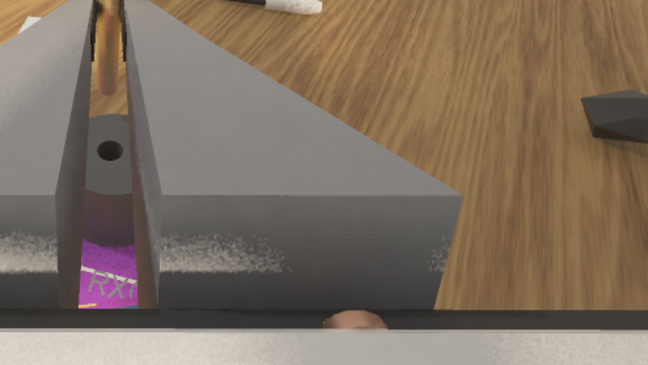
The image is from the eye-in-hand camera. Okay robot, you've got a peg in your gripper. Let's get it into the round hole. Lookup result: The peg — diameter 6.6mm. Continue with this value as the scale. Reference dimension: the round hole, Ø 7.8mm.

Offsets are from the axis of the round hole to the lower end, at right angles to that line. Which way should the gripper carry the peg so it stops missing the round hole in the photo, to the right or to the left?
It should carry it to the right.

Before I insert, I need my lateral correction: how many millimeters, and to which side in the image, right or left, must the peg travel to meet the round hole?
0.7 mm, right

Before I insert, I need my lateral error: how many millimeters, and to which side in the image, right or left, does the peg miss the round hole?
0.7 mm, left

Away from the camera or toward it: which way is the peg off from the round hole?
away

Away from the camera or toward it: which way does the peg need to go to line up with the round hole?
toward

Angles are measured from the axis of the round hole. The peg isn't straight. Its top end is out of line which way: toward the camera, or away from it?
toward

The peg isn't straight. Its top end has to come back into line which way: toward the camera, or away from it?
away

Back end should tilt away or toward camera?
away
